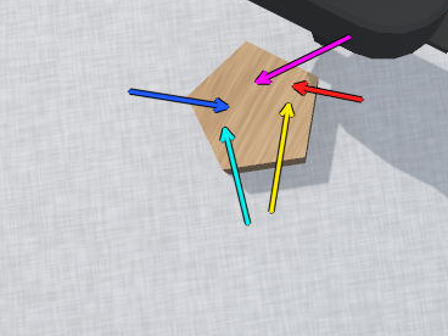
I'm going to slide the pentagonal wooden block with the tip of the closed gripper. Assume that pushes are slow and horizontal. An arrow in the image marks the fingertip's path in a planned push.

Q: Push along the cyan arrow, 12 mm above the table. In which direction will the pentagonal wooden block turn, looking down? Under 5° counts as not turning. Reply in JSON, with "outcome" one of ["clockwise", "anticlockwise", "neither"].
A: {"outcome": "clockwise"}
